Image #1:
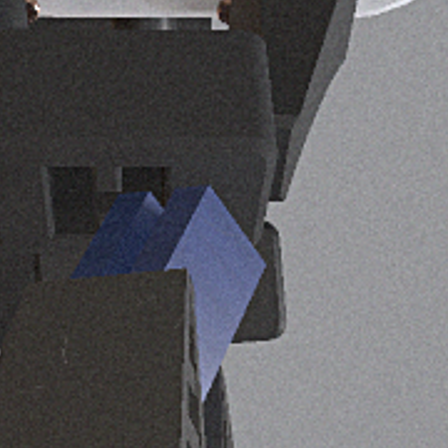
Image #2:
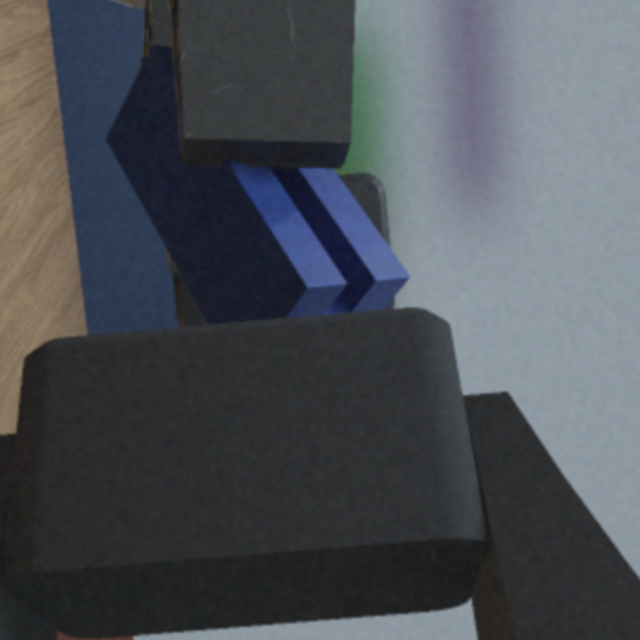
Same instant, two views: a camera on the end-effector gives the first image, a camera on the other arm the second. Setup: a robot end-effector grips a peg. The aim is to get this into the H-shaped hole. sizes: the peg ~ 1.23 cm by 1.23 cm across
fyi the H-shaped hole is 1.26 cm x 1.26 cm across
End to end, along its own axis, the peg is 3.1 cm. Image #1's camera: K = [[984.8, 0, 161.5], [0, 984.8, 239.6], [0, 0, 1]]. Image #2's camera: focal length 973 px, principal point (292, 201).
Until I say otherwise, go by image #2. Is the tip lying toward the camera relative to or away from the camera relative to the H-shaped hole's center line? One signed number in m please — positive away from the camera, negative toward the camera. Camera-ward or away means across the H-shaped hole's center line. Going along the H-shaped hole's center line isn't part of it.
0.0024
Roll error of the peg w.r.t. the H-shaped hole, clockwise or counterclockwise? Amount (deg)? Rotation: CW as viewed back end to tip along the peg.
36° counterclockwise
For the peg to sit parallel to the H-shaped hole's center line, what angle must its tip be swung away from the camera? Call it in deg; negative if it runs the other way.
1
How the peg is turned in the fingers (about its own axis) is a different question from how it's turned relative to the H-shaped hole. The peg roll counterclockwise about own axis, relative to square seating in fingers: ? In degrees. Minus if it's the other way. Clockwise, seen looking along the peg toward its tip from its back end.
25
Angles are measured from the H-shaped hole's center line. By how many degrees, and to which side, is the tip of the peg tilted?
25° to the right
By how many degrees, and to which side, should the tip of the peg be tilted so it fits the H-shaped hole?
25° to the left
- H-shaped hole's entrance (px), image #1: (107, 205)
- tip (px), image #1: (192, 229)
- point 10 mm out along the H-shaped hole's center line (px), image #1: (106, 281)
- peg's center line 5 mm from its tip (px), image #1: (173, 265)
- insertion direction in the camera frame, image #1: [-0.02, -0.83, 0.56]
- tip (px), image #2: (326, 328)
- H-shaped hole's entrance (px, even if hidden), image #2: (219, 379)
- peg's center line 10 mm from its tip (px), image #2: (272, 244)
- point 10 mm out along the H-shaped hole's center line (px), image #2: (216, 273)
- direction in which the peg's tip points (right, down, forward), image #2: [0.48, 0.71, -0.51]
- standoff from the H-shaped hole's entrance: 0.0052 m
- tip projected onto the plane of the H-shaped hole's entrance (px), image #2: (331, 384)
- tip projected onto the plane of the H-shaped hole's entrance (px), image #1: (190, 190)
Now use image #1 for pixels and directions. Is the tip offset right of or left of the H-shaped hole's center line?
right
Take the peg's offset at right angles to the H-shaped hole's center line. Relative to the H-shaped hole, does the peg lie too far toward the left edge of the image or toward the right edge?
It lies too far toward the right edge.
